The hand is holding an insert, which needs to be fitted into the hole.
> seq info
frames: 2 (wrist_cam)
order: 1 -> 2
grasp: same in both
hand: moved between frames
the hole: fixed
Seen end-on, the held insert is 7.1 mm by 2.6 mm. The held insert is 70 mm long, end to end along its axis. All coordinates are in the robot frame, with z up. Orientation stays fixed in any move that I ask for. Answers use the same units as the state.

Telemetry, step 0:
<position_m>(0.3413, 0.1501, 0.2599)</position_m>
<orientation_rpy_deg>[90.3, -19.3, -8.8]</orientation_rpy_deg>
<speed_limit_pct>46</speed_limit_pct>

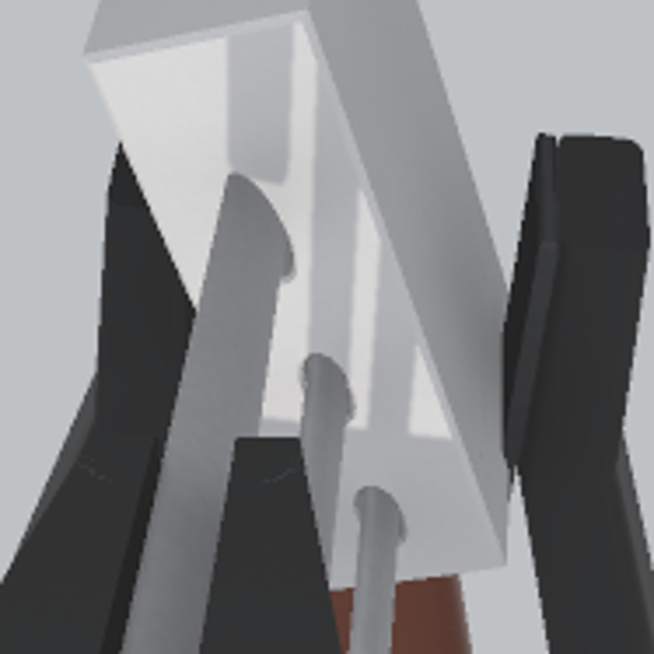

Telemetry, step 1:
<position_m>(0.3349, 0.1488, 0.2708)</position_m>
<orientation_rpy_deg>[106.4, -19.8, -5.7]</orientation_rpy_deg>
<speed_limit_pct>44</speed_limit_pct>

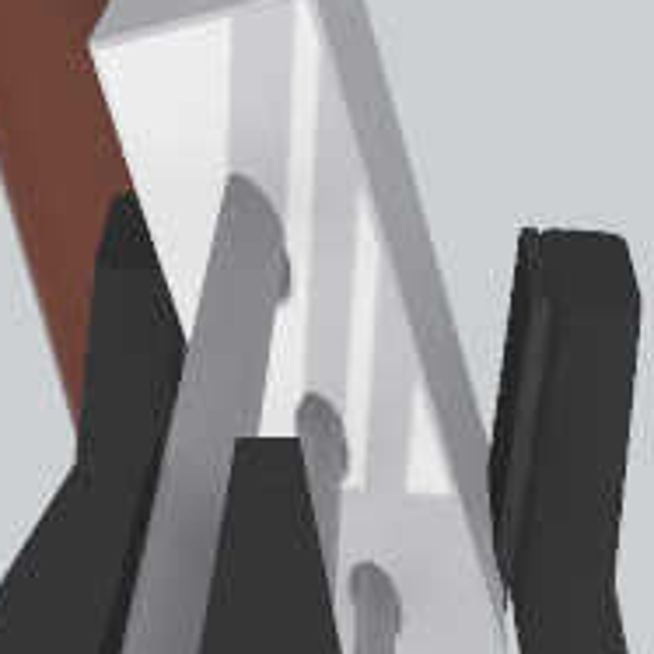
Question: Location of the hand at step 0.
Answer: (0.3413, 0.1501, 0.2599)
